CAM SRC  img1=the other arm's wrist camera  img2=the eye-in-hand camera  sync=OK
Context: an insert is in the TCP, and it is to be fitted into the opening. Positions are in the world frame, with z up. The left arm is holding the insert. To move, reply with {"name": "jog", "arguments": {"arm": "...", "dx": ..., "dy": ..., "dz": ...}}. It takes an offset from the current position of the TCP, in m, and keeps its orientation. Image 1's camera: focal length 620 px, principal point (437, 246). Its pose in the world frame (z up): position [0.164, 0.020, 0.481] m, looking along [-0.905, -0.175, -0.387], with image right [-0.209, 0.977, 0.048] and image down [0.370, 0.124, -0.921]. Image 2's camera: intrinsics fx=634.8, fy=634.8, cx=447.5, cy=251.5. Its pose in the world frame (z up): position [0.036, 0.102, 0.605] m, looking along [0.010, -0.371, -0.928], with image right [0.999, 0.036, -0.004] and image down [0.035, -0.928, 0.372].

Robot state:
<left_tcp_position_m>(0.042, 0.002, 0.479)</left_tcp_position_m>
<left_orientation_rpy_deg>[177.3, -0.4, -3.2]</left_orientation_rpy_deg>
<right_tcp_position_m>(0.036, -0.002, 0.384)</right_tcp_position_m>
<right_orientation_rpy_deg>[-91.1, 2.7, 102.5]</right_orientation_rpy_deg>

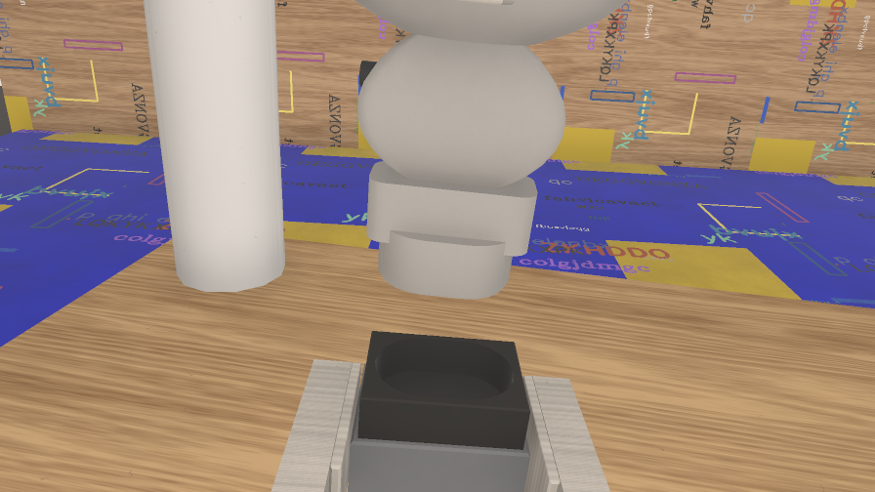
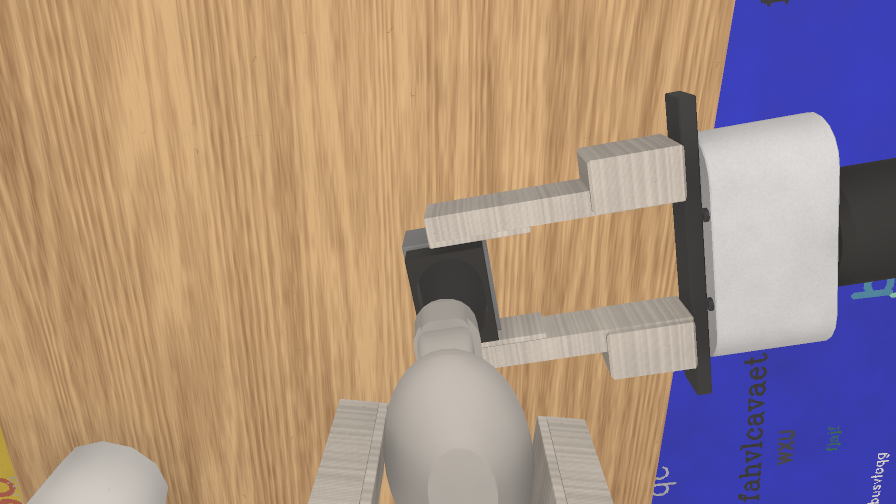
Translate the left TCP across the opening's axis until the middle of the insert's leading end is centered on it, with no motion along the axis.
{"name": "jog", "arguments": {"arm": "left", "dx": 0.002, "dy": 0.003, "dz": 0.000}}
